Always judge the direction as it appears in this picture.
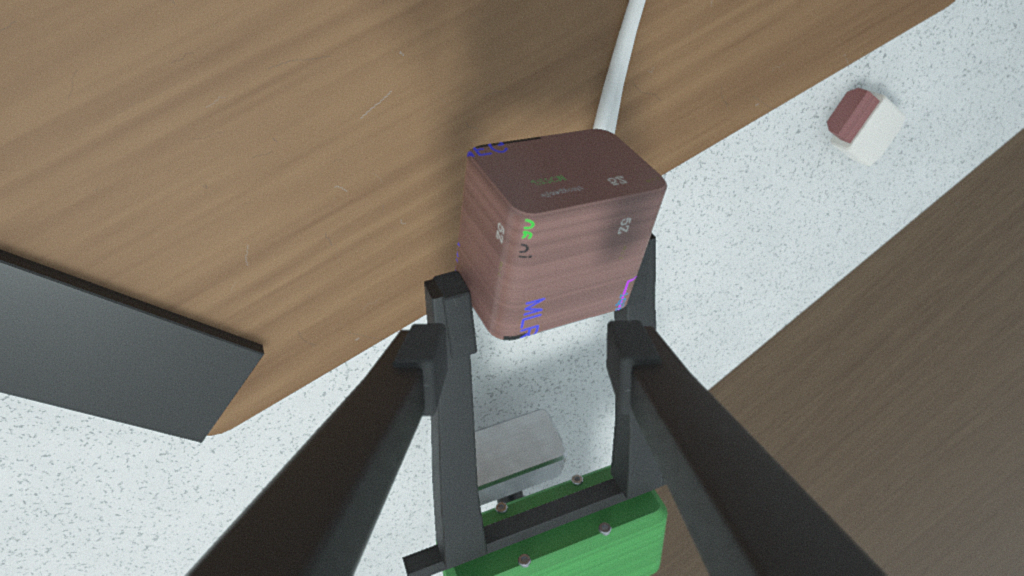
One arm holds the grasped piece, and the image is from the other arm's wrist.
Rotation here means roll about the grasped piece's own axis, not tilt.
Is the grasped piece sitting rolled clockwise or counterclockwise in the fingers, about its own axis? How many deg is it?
6° counterclockwise
